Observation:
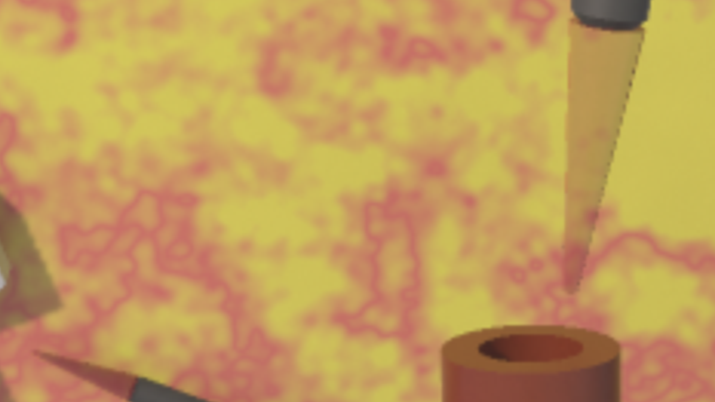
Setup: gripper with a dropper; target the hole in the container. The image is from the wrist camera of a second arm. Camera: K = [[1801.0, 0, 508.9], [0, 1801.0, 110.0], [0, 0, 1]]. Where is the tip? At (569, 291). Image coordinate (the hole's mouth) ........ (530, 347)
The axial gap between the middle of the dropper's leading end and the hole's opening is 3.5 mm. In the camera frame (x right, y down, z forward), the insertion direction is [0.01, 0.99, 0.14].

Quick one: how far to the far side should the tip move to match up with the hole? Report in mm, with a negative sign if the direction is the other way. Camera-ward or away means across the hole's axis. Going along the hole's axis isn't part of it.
-6.5
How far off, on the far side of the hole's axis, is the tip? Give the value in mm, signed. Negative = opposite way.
+6.5
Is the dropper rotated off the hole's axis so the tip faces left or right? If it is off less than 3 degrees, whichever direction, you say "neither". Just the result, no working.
Left
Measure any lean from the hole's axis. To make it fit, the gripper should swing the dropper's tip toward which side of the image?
Right
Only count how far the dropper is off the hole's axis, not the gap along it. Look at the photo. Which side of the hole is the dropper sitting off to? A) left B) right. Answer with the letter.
B
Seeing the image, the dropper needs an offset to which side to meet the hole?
The left
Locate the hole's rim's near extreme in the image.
(530, 362)
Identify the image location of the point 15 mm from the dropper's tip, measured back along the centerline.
(592, 133)
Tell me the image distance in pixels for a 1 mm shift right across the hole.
11.3
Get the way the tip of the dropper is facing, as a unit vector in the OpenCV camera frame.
[-0.13, 0.97, 0.21]
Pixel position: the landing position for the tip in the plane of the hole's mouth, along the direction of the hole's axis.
(570, 328)
